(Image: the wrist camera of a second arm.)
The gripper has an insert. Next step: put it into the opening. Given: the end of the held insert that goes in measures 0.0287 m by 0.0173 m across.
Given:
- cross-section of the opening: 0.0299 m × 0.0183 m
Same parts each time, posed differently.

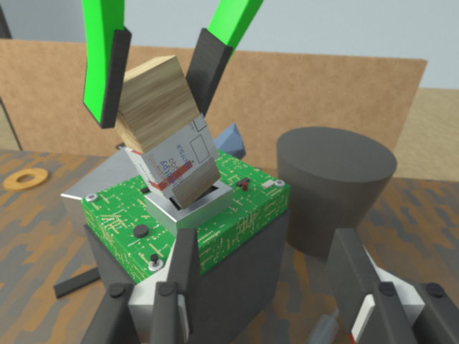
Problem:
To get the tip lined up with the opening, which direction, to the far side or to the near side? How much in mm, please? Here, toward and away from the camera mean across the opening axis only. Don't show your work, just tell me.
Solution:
Far side, 4.2 mm

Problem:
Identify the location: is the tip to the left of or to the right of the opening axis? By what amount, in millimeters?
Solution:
Right, 2.4 mm
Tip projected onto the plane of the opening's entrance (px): (194, 195)

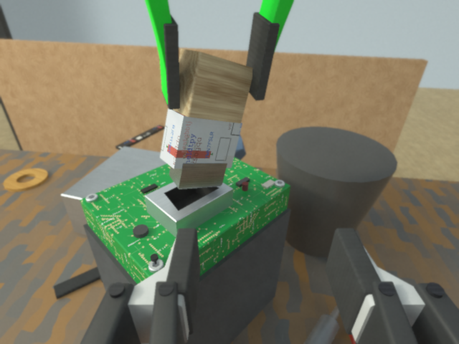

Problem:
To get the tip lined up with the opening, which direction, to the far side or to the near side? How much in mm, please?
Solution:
Near side, 1.3 mm

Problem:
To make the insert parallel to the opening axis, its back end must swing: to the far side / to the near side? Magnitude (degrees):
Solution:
Near side, 12.4°

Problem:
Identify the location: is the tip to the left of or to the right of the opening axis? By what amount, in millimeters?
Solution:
Right, 2.2 mm
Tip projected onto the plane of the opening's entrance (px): (193, 190)

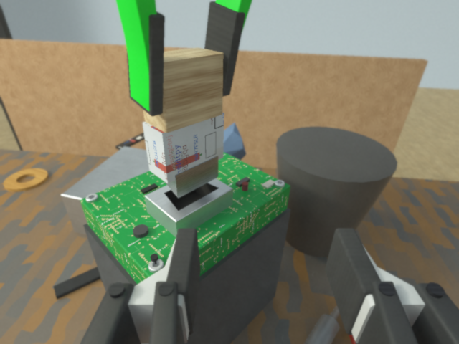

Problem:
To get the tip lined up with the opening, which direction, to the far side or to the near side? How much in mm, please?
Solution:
0.0 mm

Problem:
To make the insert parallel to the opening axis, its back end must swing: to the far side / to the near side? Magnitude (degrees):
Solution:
0.0°

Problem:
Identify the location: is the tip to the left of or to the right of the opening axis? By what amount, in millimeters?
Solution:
0.0 mm
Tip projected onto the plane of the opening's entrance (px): (189, 191)

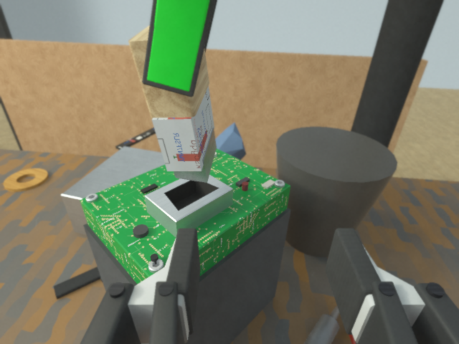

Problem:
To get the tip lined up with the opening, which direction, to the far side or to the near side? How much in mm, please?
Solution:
Far side, 3.7 mm

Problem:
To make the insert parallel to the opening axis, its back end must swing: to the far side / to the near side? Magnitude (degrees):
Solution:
Far side, 6.0°

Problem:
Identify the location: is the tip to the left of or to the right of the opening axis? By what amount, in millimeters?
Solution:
Right, 4.5 mm
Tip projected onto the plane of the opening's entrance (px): (198, 195)

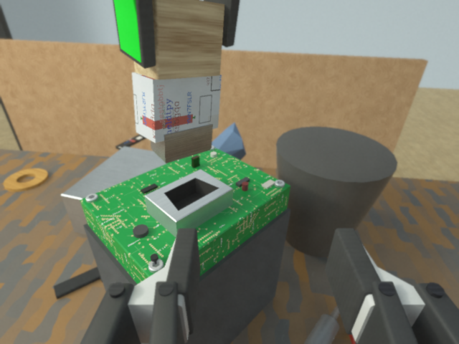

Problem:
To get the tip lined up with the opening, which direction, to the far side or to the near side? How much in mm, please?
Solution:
Far side, 2.5 mm

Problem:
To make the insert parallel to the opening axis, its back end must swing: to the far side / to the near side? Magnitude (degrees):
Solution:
Near side, 4.3°

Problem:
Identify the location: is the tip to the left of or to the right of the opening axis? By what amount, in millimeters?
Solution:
Left, 4.1 mm
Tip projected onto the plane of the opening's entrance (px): (182, 194)

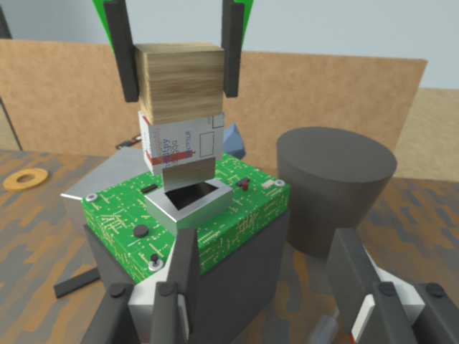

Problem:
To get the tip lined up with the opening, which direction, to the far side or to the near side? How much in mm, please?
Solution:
Far side, 0.4 mm

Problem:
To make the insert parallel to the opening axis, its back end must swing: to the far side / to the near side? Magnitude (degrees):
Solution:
Far side, 2.1°

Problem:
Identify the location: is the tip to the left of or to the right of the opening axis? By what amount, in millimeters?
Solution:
Left, 2.4 mm
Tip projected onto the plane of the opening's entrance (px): (185, 192)

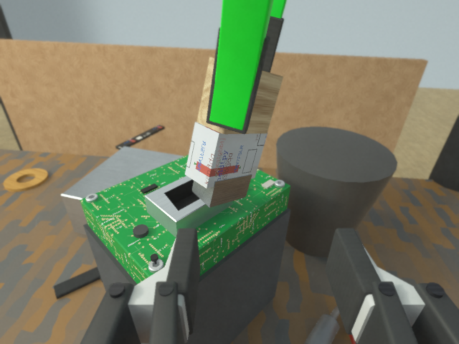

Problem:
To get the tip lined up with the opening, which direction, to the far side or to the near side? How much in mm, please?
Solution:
Far side, 10.5 mm

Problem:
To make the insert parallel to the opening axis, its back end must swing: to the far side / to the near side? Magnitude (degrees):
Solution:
Near side, 10.7°

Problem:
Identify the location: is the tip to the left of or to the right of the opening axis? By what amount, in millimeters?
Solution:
Right, 15.2 mm
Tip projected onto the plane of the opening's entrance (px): (217, 202)
